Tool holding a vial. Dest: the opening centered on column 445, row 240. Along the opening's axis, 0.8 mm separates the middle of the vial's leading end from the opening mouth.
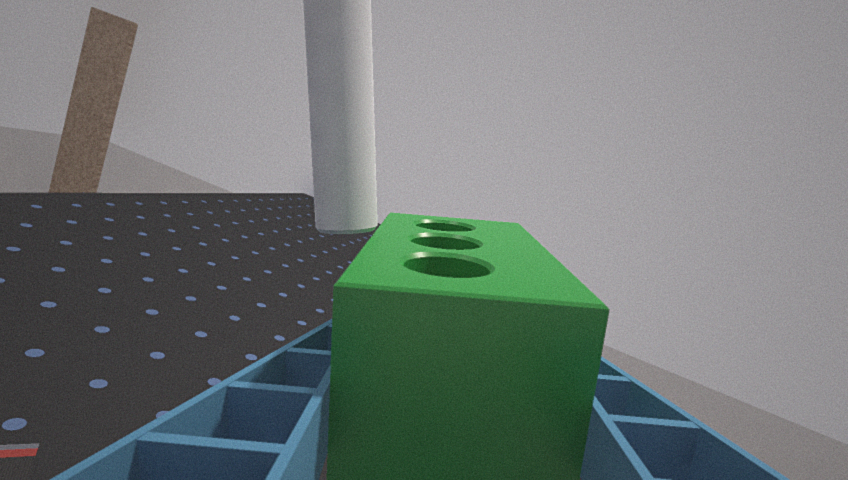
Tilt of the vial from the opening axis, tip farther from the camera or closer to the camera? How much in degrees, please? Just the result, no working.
closer, 2.4°

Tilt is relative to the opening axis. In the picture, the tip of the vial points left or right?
right

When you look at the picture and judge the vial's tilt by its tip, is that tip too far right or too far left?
The tip is too far right.

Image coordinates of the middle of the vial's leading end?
[347, 229]

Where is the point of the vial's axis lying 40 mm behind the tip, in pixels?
[339, 53]

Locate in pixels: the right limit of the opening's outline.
[479, 242]

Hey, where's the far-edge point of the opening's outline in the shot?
[442, 233]

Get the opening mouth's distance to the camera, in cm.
10.5 cm

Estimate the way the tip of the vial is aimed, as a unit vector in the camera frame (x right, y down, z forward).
[0.01, 0.99, 0.17]

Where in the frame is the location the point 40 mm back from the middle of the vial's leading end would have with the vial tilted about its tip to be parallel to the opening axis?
[354, 52]

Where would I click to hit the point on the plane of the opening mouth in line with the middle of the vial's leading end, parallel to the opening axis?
[346, 233]

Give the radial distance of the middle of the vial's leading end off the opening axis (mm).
23.8 mm
